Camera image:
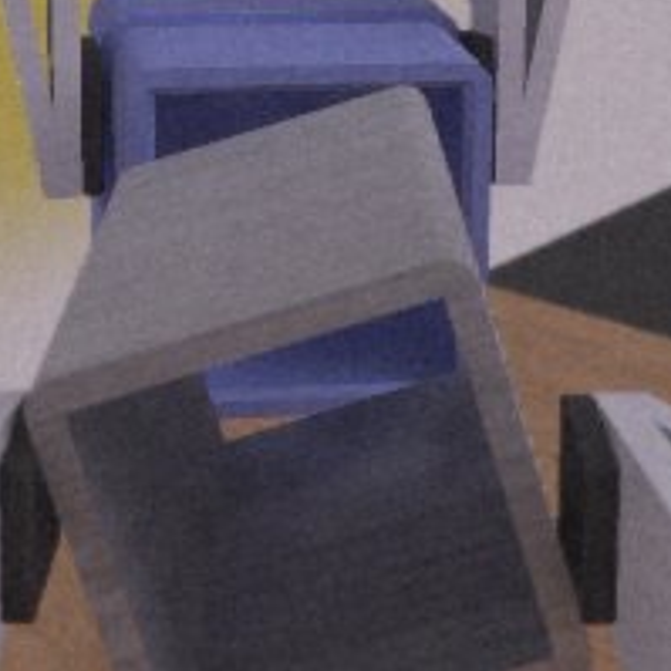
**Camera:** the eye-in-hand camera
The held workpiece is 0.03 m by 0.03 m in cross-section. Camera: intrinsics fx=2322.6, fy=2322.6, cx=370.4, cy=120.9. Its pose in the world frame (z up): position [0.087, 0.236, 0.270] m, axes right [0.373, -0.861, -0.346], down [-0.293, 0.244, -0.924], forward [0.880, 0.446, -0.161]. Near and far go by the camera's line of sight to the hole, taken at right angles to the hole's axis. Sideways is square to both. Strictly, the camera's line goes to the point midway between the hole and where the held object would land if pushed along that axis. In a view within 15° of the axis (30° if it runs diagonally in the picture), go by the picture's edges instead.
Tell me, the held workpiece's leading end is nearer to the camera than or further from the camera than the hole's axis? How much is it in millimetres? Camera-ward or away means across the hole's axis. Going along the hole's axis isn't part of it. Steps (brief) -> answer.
Tip at (313, 278), hole at (311, 243)
Gap along the axis ≈ 14.1 mm
Pushed straight in, it lands at (291, 236)
Its miss has a component of 15.4 px nearer to the camera
Scale that way ≈ 9.58 px/mm
Offset = 15.4 / 9.58 = 1.6 mm
Answer: Nearer, 1.6 mm
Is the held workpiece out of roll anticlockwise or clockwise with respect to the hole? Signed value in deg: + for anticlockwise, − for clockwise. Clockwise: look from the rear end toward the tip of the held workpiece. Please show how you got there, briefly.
Across its tip, its midline runs from (159, 325) to (467, 231)
Matched to the hole, that would run from (151, 277) to (473, 278)
So it's rolled about 18° anticlockwise
Answer: 18
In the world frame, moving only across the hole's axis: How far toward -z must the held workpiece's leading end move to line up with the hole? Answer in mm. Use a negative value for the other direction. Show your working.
Move to the right ≈ 1.4 mm, along [0.51, -0.85, 0.11]
Move further from the camera ≈ 1.6 mm, along [0.16, -0.03, -0.99]
z: 1.4 × 0.11 + 1.6 × -0.99 = -1.4 mm
Answer: 1.4
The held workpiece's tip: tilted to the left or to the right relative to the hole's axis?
Right
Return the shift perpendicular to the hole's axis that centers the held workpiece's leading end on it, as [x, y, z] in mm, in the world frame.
[1.0, -1.2, -1.4]
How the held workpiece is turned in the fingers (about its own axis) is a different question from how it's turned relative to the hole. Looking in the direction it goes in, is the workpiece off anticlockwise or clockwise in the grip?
anticlockwise
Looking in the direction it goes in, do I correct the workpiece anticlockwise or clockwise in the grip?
clockwise
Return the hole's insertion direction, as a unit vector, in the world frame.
[0.85, 0.52, 0.12]
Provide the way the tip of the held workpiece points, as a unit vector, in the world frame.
[0.91, 0.42, 0.01]
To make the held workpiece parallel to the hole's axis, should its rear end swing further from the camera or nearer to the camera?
Further
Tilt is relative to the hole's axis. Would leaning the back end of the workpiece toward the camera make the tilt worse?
Yes
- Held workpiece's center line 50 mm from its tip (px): (312, 444)
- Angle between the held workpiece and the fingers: 0°
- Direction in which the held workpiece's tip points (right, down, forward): [-0.02, -0.17, 0.98]
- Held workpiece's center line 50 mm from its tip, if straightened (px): (415, 480)
